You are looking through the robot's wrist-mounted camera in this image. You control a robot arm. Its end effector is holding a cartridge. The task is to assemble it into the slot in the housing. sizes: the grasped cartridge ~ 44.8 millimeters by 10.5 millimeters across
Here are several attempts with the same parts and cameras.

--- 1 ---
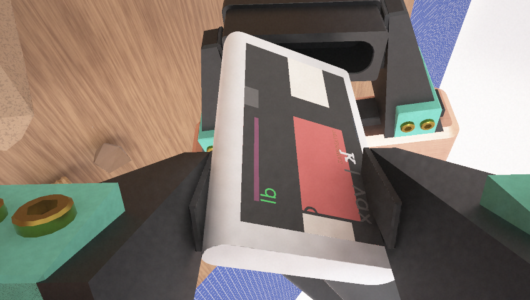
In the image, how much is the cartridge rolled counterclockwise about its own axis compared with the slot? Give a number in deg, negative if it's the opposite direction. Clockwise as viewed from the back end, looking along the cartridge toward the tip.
-25
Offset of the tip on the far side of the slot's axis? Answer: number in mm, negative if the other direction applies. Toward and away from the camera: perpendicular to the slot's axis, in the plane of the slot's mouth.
-2
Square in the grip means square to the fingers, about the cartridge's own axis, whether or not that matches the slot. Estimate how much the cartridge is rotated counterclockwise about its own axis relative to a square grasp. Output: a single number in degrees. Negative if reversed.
-25
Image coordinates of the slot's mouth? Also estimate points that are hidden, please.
(303, 59)
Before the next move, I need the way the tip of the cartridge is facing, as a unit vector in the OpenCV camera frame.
[-0.03, -0.78, 0.63]

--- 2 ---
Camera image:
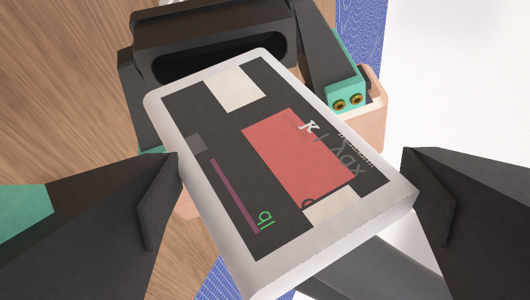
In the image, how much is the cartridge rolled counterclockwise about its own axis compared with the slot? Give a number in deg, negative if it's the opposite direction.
-1
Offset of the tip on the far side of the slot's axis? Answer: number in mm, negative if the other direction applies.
1
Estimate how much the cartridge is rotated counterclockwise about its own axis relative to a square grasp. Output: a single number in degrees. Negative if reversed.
4
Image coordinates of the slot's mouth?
(221, 59)
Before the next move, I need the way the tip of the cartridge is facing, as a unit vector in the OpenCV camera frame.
[-0.51, -0.63, 0.59]

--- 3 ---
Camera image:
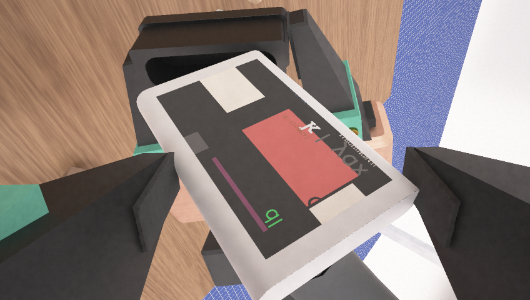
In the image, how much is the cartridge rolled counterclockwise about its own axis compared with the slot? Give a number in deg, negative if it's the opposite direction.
-2
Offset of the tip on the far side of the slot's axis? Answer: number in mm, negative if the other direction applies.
-4
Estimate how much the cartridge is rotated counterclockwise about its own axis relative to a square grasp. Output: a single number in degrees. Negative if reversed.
-1
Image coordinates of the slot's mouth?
(211, 70)
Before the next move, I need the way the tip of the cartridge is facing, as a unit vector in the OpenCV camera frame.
[-0.55, -0.62, 0.56]

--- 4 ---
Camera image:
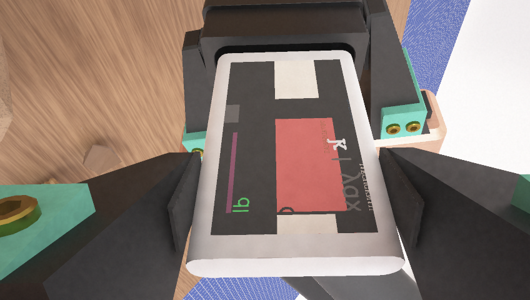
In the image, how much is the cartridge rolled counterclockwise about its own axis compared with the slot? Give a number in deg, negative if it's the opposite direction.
0
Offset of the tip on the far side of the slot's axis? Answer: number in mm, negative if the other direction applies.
0
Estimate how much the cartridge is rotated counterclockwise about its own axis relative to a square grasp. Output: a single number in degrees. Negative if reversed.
0
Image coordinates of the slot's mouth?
(284, 61)
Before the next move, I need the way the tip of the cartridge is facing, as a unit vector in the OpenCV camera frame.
[0.00, -0.77, 0.64]

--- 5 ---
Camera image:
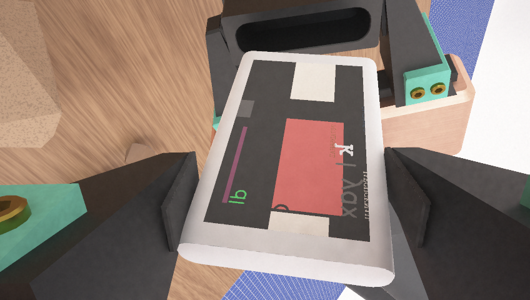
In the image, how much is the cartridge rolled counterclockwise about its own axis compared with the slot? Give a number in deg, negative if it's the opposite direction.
-7
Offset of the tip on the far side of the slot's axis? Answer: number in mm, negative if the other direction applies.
4
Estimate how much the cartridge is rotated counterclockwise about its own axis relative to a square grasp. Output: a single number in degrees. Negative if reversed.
0
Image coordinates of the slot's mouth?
(301, 33)
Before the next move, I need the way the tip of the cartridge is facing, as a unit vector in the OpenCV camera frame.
[0.15, -0.75, 0.64]

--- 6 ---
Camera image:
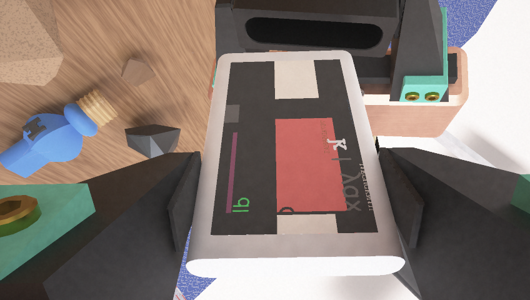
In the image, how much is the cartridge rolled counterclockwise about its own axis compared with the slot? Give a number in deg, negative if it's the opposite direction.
0
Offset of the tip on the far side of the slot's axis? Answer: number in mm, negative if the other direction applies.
0
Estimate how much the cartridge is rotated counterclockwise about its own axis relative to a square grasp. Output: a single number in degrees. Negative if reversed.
0
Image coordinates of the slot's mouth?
(312, 34)
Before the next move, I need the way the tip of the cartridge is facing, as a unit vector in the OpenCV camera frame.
[0.00, -0.77, 0.64]

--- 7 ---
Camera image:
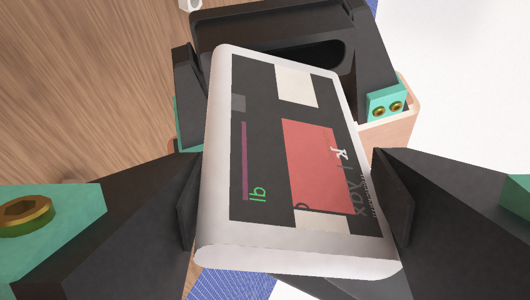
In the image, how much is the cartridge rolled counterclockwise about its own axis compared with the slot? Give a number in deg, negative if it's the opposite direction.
-21
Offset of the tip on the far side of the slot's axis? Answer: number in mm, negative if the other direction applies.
-2
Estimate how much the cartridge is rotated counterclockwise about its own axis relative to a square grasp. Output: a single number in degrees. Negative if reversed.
-20
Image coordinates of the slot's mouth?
(281, 64)
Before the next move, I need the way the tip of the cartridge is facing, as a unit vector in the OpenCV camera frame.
[-0.07, -0.73, 0.68]

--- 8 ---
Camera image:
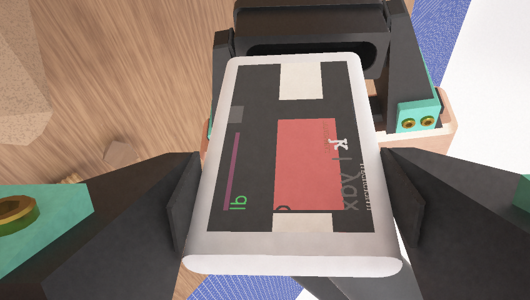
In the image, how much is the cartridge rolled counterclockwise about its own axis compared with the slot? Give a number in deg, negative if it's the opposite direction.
3
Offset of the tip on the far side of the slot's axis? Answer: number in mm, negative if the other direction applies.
-5
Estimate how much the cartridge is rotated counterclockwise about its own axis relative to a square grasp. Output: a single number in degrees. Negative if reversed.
3
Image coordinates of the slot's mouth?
(310, 59)
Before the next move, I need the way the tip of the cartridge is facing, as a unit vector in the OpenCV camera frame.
[0.05, -0.75, 0.65]
